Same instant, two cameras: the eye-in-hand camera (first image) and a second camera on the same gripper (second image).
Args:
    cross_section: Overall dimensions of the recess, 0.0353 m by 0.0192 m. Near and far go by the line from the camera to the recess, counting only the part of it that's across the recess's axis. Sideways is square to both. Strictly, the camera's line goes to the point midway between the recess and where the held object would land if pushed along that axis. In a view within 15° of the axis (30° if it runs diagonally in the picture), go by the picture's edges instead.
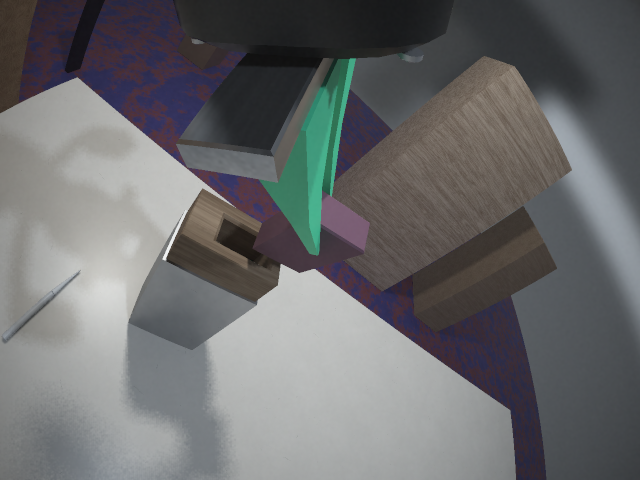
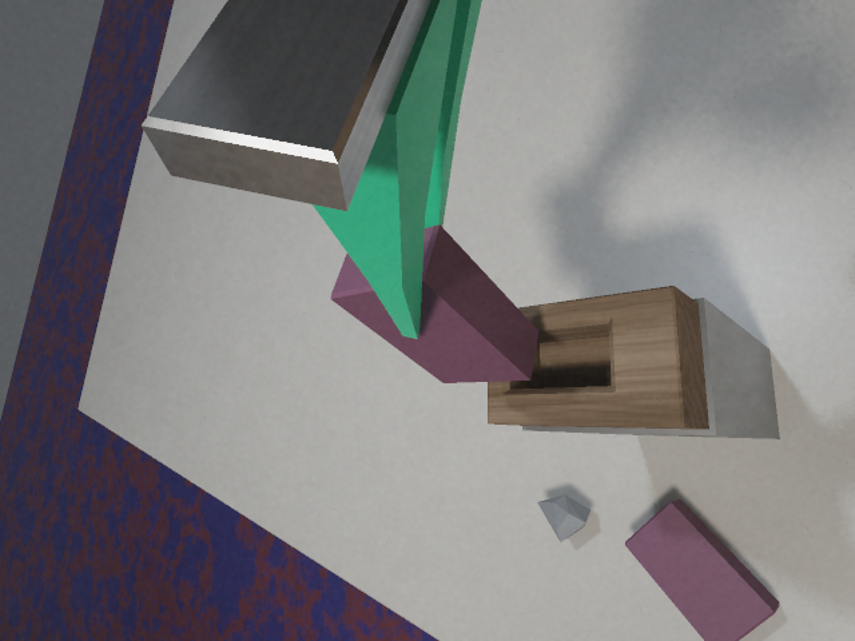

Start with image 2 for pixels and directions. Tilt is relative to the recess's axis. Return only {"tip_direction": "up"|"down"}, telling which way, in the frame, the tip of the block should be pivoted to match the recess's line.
{"tip_direction": "up"}
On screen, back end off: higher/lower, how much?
Higher, 19°
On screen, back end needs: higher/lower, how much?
Lower, 19°
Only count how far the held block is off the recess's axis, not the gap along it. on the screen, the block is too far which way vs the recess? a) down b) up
a
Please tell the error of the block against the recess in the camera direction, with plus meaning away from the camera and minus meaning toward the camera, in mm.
+18 mm
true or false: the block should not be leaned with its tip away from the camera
false
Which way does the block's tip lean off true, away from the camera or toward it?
Toward
